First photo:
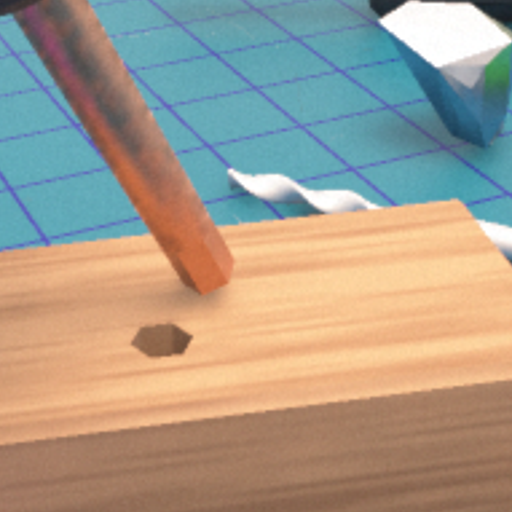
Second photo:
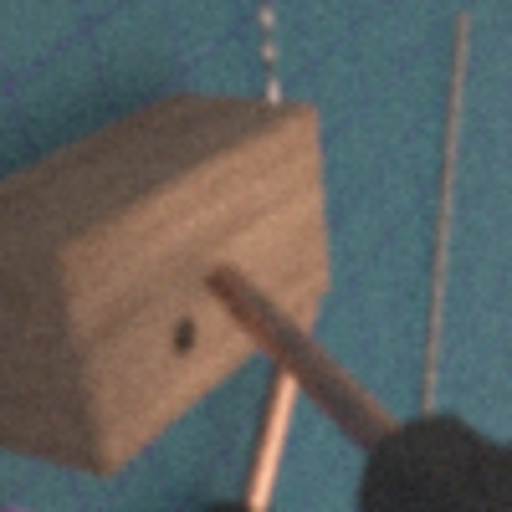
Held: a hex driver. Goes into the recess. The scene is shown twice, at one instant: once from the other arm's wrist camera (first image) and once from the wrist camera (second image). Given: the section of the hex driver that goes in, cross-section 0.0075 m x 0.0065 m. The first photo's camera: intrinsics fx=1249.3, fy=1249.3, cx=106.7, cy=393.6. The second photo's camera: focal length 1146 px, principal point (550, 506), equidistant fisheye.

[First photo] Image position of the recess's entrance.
(161, 340)

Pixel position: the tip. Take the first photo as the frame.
(210, 274)

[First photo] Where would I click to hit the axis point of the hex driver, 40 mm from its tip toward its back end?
(83, 62)

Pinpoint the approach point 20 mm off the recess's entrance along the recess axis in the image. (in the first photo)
(159, 203)

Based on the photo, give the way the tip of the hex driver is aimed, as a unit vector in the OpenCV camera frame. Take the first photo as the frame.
[0.41, 0.51, 0.76]

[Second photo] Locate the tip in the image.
(220, 277)

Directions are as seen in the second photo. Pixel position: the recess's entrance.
(184, 337)

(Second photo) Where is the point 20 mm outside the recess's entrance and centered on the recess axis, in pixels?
(275, 355)

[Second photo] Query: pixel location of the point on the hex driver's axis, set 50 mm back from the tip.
(383, 440)

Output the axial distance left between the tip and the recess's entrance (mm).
3.6 mm

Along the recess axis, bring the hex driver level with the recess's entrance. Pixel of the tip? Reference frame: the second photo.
(204, 274)

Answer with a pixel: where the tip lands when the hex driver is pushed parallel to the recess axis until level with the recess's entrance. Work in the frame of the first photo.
(210, 296)

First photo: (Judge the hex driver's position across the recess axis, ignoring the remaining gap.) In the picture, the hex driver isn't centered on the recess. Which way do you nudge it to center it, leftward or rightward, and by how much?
Leftward, 6.4 mm

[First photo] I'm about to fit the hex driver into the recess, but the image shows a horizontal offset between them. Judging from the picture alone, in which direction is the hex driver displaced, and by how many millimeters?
Right, 6.4 mm.

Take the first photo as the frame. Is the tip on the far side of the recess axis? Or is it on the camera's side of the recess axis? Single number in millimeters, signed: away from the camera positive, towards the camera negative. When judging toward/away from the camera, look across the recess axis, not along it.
10.2

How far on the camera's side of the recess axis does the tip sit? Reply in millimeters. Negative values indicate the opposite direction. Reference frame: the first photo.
-10.2

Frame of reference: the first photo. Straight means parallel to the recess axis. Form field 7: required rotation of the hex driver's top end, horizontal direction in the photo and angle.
Right, 21°

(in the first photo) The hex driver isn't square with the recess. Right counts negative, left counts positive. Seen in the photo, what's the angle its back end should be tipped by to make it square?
-21°

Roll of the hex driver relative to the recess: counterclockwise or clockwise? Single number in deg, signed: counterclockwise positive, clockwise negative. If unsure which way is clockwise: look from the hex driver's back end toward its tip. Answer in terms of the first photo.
0

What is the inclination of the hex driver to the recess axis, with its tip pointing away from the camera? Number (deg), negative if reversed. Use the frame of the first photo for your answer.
19

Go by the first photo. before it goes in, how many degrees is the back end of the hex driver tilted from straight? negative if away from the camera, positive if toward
+19°
